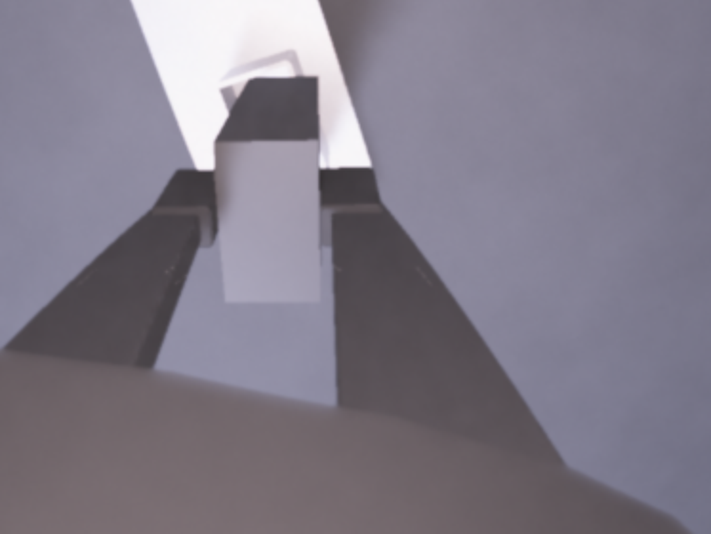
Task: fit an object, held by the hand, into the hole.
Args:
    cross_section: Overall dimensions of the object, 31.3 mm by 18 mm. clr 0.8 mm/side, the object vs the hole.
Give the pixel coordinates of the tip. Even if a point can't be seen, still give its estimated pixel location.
(285, 134)
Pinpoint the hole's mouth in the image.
(271, 133)
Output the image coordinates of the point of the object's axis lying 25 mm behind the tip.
(280, 165)
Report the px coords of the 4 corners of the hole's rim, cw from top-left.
(217, 88), (286, 65), (324, 176), (258, 196)
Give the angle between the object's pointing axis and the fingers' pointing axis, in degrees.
0
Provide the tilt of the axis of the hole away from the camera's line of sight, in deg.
18
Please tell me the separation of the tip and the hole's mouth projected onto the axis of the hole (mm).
6
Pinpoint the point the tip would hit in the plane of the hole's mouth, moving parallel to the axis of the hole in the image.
(287, 127)
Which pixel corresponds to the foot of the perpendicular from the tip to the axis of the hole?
(269, 140)
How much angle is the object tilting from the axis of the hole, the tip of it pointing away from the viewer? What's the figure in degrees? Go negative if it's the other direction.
1
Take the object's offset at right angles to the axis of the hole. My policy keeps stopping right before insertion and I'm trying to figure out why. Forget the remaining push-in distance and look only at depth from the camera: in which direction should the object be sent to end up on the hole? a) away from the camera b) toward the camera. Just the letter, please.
a
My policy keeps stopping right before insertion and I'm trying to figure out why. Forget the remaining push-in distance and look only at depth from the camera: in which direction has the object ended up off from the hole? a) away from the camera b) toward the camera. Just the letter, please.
b
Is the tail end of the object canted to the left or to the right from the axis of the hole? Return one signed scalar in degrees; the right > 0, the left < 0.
2
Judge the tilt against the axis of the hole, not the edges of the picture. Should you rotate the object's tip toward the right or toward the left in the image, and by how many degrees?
Toward the right, 2°
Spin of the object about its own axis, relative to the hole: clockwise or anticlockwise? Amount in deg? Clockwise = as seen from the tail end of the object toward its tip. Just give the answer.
17° clockwise
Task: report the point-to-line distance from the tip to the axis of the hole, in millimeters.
5
